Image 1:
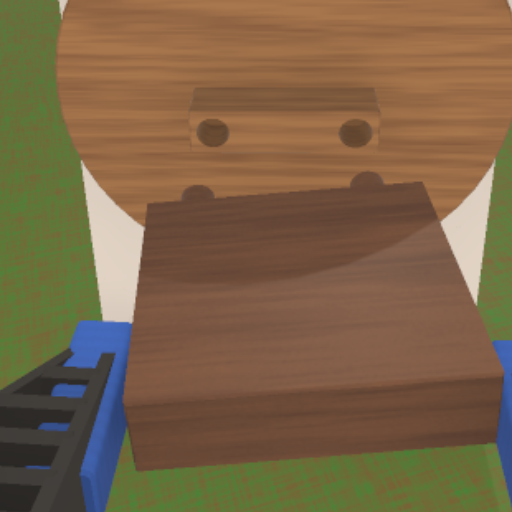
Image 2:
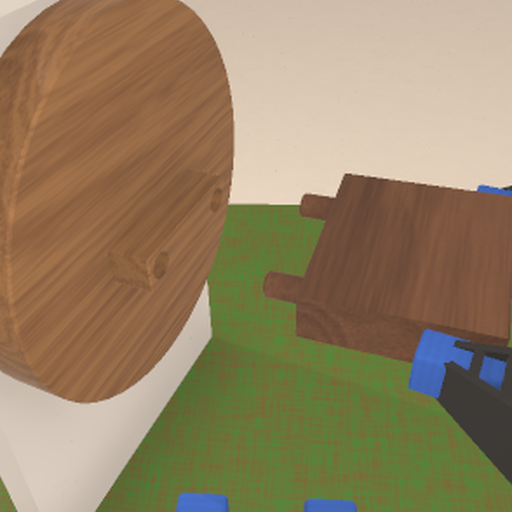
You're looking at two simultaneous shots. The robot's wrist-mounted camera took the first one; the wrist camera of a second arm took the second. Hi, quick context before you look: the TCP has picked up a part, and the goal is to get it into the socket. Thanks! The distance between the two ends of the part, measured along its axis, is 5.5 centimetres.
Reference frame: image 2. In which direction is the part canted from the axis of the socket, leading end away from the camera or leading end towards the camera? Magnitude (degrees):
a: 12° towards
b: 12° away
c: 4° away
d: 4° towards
d

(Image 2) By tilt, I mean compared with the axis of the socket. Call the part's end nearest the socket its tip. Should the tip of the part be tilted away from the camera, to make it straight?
Yes

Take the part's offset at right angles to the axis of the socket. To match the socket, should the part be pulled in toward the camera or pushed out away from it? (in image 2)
Pushed out

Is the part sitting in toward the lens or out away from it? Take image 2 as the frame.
in

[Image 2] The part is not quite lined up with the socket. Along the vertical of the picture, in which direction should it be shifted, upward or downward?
Downward

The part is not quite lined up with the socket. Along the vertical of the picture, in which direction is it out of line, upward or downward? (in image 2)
Upward

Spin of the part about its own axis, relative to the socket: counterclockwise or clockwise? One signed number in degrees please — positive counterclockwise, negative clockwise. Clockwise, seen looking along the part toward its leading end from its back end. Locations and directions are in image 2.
2

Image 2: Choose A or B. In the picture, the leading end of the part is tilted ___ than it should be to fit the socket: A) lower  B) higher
A

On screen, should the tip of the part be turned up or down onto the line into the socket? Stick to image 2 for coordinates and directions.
up

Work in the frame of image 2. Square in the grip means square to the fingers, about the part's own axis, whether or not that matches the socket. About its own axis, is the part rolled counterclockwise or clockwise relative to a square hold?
counterclockwise
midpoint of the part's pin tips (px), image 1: [282, 190]
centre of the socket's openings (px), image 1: [283, 133]
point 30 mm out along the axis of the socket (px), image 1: [283, 209]
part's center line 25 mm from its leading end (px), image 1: [294, 275]
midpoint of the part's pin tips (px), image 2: [285, 241]
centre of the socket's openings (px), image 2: [190, 230]
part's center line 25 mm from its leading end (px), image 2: [380, 258]
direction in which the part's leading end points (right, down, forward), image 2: [-0.93, -0.18, 0.32]
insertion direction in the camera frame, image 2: [-0.89, -0.23, 0.38]
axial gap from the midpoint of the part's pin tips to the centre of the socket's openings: 29.5 mm
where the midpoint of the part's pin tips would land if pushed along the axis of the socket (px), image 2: [189, 218]
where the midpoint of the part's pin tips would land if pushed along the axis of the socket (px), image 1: [282, 117]

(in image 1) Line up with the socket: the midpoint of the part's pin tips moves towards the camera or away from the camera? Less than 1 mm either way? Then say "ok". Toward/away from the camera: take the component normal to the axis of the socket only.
away

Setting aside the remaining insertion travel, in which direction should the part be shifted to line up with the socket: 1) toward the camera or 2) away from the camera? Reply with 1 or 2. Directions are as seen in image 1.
2
